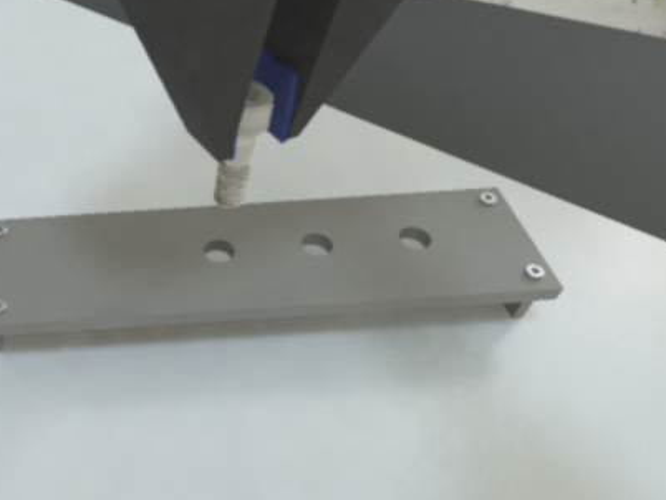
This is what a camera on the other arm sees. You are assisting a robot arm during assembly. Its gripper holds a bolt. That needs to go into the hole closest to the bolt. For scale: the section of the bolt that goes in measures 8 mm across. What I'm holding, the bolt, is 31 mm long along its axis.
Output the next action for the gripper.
It's lined up and straight, so slide it straight in.
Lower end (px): (228, 198)
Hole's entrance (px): (219, 250)
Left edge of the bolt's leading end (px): (213, 196)
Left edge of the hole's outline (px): (203, 248)
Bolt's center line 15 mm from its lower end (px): (236, 152)
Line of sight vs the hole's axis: 44.3°
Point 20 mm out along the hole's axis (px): (228, 196)
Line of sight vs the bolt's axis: 48.4°
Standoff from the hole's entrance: 19.7 mm
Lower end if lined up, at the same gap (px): (228, 197)
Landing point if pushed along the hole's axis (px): (219, 251)
